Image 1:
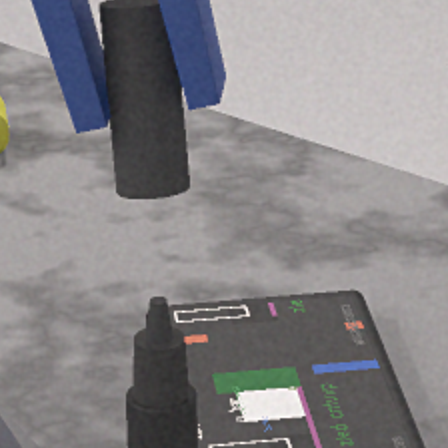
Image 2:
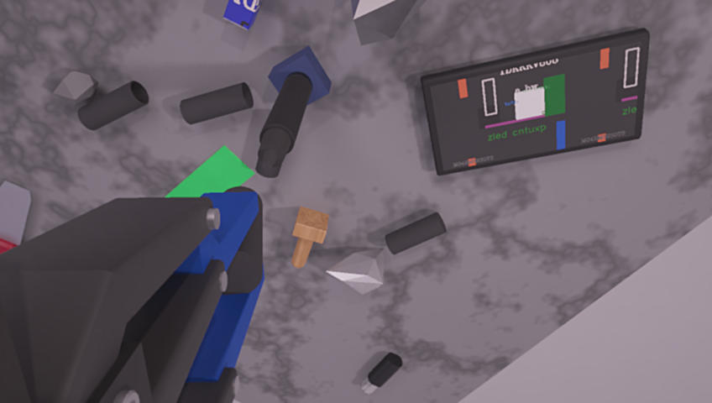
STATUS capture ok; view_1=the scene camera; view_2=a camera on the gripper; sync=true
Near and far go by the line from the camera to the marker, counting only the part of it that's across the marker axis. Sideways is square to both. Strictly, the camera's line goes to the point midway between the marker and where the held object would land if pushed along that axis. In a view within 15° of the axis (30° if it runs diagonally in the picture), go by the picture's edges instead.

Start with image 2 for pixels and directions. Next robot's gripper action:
Swing the gripped marker cap's rear end 8 degrees to the left and 9 degrees further from the camera, pivoting on its leading end. Move the gripped marker cap 3.8 mm to the right and 2.1 mm nearer to the camera. Then guide it straight on.
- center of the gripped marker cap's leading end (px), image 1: [153, 190]
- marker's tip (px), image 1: [158, 300]
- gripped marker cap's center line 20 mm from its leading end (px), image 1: [145, 104]
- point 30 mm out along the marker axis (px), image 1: [154, 183]
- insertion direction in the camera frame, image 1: [0.01, 0.92, 0.40]
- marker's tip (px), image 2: [266, 166]
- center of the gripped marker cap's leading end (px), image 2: [240, 205]
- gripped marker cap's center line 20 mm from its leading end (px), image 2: [237, 233]
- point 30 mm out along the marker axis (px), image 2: [251, 204]
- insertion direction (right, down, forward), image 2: [0.04, -0.54, 0.84]
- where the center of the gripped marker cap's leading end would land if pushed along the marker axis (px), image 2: [256, 166]
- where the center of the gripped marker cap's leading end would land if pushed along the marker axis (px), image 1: [157, 309]
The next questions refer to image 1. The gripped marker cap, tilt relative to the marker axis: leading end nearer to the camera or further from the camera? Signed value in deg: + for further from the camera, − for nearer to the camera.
-12
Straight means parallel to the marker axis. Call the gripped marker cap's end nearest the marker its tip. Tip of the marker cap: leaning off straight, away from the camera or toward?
Toward
